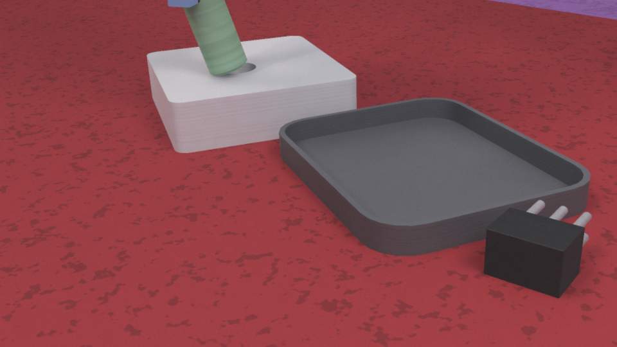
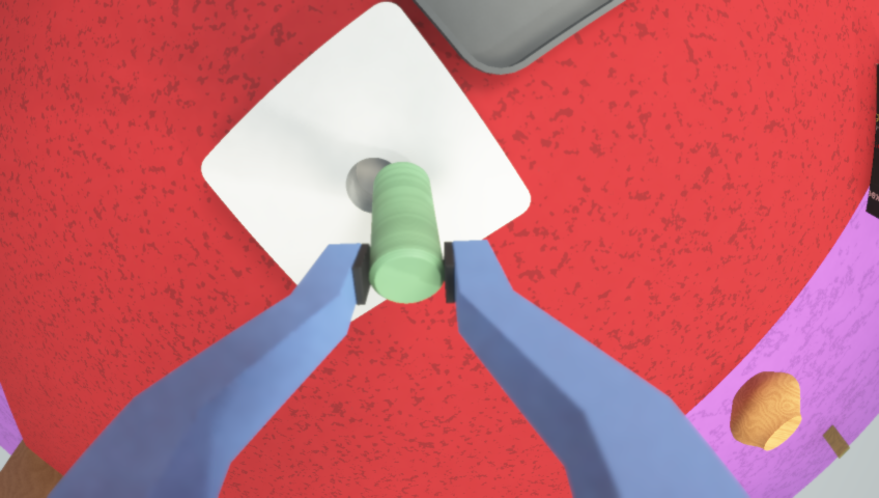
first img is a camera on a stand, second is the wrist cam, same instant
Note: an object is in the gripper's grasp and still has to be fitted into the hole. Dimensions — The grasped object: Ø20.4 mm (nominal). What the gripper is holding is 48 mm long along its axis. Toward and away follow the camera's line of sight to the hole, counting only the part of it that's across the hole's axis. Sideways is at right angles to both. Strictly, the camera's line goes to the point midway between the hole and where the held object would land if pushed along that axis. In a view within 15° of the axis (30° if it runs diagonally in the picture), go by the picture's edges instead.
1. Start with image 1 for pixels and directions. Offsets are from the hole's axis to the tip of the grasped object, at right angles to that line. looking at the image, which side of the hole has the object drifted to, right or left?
left
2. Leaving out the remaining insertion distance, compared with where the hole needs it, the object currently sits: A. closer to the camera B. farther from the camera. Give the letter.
A
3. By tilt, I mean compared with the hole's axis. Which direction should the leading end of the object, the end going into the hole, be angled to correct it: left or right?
left
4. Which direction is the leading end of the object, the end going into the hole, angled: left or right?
right
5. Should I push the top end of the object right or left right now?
Right
